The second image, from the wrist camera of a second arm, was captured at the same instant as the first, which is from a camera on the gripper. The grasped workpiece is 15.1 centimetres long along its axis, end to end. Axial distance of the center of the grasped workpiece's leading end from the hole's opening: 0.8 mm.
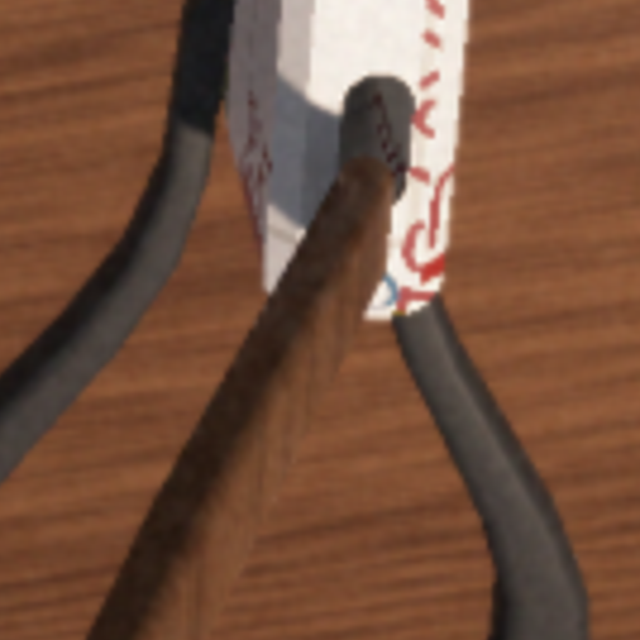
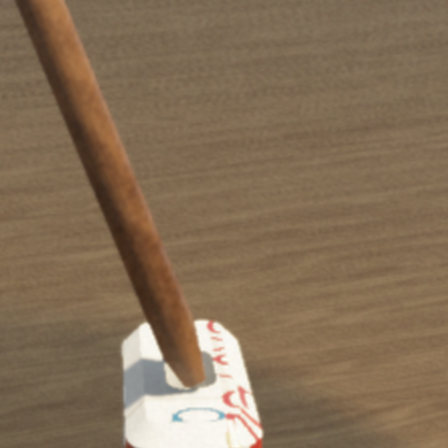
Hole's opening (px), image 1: [375, 144]
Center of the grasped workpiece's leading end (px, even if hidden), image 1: [374, 201]
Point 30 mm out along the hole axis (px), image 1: [449, 370]
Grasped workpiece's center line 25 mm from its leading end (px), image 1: [298, 345]
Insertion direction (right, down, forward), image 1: [0.01, -0.43, 0.90]
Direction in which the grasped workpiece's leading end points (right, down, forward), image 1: [0.36, -0.32, 0.88]
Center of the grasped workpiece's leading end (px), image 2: [193, 376]
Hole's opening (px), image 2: [190, 368]
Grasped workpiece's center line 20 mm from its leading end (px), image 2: [121, 200]
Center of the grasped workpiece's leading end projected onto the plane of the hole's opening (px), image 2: [194, 383]
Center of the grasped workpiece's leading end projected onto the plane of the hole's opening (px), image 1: [372, 196]
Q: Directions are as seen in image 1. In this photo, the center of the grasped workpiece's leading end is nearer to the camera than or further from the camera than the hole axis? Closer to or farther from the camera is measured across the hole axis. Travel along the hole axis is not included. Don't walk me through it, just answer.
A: Further
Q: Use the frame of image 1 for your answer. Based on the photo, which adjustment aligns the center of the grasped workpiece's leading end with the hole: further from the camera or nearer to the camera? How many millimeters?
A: 4 mm nearer
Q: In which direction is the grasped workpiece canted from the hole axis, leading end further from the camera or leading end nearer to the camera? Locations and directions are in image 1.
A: Further
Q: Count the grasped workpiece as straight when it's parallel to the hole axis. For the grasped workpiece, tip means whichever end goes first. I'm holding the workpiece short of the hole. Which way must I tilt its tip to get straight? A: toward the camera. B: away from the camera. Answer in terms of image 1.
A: A
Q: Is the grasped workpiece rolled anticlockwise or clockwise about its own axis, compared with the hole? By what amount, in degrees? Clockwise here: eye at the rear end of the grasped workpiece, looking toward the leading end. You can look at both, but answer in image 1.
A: 0°
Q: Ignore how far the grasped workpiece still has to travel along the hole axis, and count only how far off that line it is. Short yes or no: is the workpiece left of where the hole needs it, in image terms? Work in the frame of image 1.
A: Yes
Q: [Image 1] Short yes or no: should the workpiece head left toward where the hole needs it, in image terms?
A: No
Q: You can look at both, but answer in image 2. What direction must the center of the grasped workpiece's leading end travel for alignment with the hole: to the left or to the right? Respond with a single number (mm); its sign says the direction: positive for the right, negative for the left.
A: 0
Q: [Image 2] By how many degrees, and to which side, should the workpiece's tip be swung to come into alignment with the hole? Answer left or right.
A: 21 degrees, left
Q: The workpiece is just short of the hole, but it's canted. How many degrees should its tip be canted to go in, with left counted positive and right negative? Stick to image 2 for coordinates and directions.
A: +21°
